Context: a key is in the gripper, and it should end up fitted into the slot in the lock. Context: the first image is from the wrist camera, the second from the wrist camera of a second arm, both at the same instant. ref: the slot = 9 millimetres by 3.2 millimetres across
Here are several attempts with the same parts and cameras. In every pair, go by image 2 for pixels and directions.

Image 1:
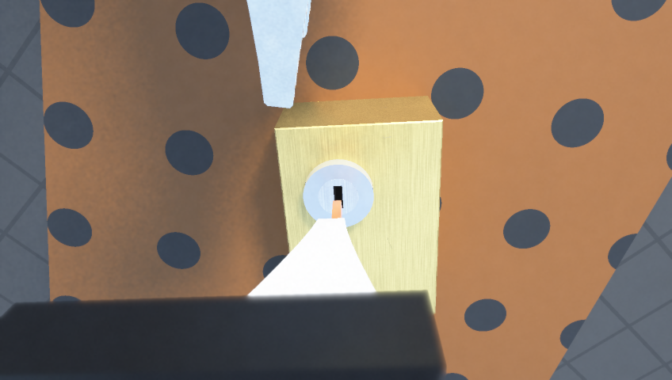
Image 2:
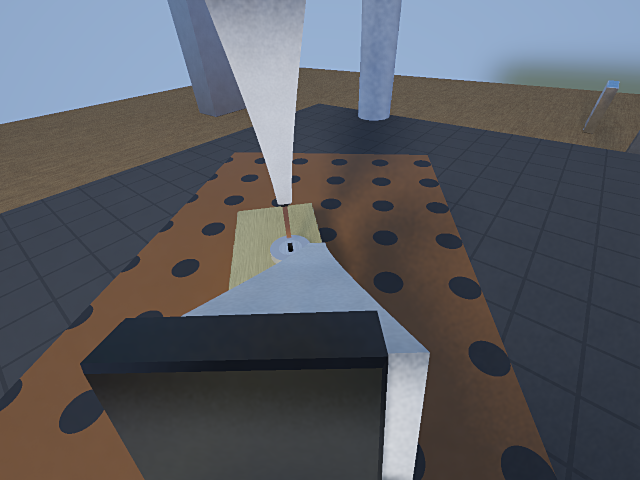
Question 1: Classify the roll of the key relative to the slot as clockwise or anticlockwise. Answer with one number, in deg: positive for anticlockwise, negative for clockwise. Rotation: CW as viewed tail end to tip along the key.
0
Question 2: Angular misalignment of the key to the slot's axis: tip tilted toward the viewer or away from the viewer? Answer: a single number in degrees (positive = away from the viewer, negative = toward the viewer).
0
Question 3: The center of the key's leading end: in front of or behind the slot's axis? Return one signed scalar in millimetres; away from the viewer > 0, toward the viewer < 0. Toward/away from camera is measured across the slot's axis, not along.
0
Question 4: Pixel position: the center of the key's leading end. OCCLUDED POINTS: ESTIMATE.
[289, 236]
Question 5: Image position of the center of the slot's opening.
[290, 247]
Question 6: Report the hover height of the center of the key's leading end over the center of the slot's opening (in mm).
8 mm

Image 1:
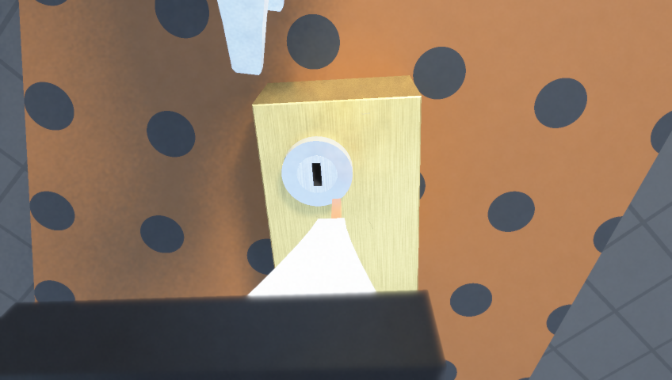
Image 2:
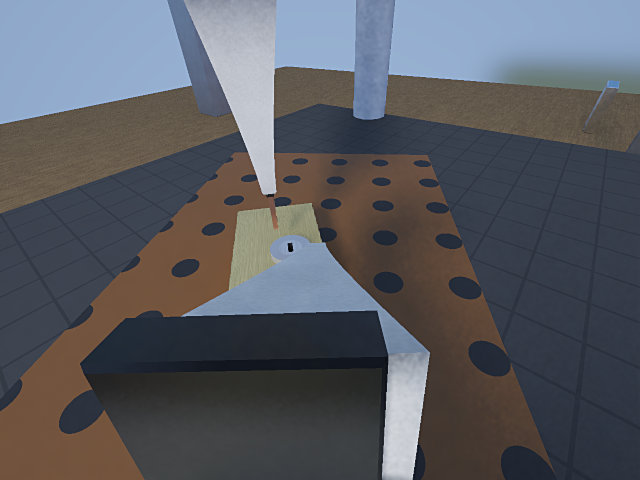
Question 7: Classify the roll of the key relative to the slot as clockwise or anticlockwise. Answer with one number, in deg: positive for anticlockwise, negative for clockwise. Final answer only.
0
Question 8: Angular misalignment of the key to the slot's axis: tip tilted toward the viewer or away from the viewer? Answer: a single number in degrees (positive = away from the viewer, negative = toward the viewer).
-1
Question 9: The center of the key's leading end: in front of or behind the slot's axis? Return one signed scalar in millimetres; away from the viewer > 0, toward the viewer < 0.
8
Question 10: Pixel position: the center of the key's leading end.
[276, 228]
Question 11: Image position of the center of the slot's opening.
[290, 247]
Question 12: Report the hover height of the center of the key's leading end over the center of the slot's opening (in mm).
10 mm

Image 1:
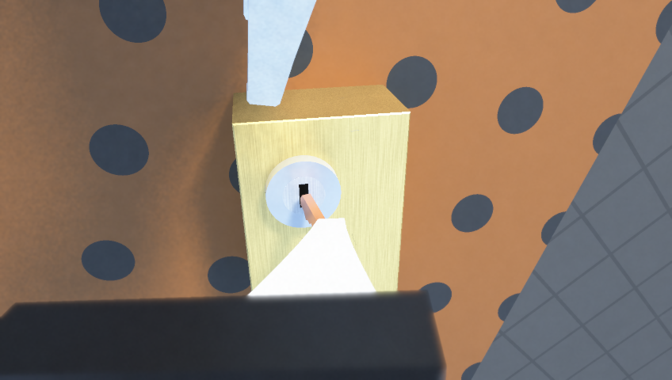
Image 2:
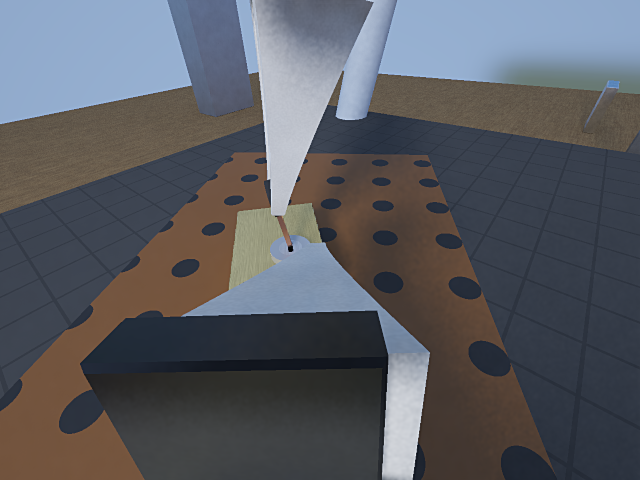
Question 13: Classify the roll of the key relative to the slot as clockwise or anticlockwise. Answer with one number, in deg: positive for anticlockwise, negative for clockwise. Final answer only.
3
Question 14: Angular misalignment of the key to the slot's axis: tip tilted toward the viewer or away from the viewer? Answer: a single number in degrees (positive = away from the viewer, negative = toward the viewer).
-4
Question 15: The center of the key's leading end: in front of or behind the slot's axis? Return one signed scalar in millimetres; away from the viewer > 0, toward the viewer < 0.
2
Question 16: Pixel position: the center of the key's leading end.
[290, 245]
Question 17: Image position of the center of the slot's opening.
[290, 247]
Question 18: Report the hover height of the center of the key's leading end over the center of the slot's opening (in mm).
1 mm

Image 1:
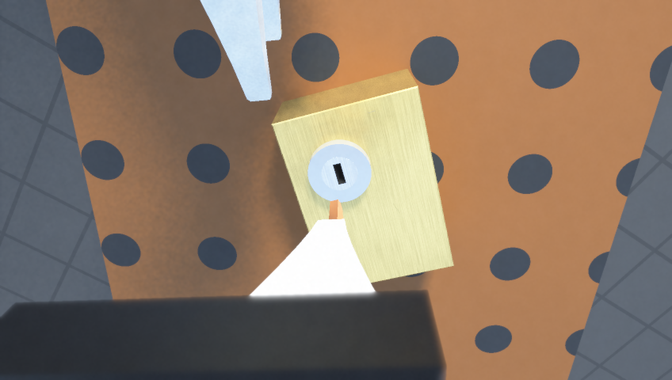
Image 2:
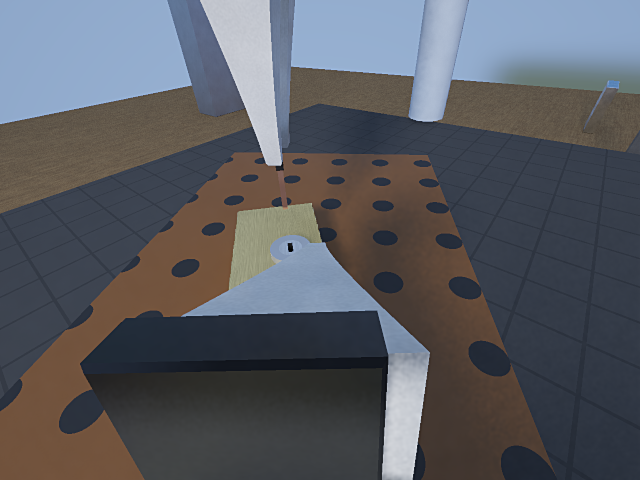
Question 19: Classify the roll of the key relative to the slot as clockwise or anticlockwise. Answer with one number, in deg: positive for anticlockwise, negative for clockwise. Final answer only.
0
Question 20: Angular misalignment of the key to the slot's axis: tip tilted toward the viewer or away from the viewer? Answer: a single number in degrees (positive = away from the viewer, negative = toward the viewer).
0
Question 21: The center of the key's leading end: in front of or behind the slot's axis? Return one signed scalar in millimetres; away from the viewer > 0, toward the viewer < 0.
0
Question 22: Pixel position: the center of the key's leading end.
[285, 208]
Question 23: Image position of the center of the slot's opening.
[290, 247]
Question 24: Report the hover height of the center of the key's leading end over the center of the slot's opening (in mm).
29 mm

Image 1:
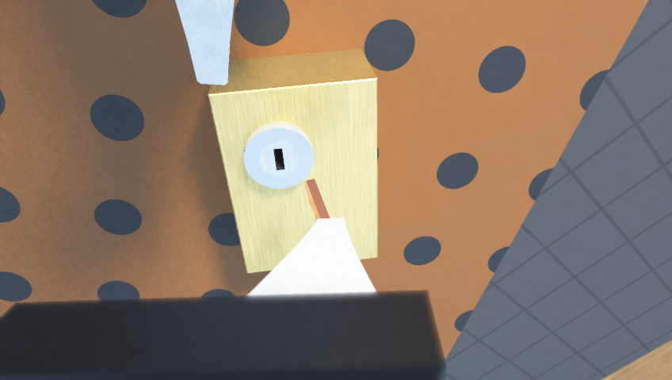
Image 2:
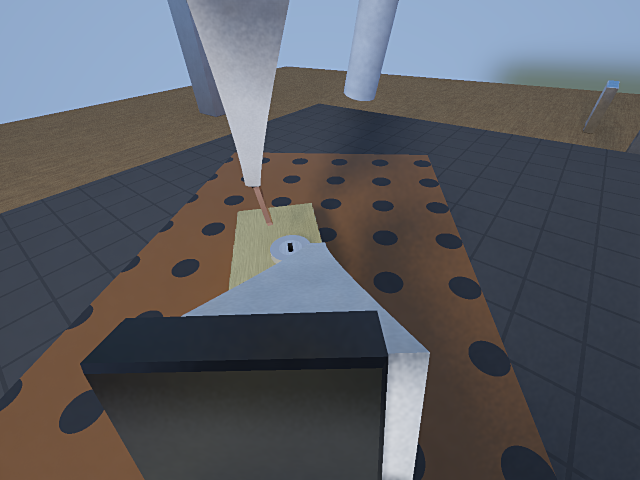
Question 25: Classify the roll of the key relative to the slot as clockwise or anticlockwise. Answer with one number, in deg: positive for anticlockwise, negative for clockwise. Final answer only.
0
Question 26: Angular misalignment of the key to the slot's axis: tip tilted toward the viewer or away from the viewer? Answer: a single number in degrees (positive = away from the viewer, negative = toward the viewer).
-11
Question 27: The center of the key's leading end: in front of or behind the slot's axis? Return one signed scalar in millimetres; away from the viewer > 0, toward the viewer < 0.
-1
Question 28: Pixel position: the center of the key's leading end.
[270, 224]
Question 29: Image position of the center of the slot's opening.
[290, 247]
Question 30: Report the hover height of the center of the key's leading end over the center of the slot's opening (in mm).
20 mm
